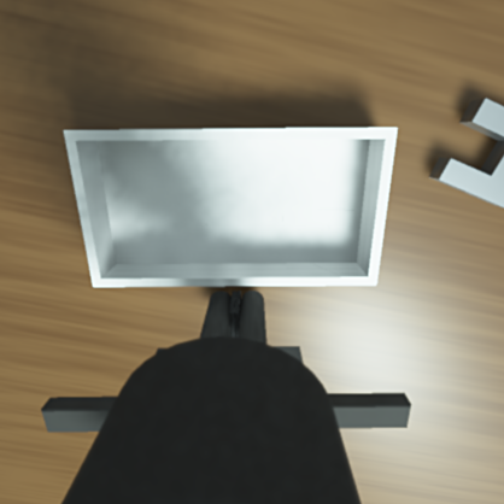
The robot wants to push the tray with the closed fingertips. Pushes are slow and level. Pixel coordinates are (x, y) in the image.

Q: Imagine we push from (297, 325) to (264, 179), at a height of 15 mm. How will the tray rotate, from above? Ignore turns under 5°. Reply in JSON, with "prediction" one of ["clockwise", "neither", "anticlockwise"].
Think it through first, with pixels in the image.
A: In the image, it goes mostly up.
The center of mass is at (234, 207).
The push's line passes right of the center of mass.
Pushing up, right of the center of mass, turns it counterclockwise.
Answer: {"prediction": "anticlockwise"}
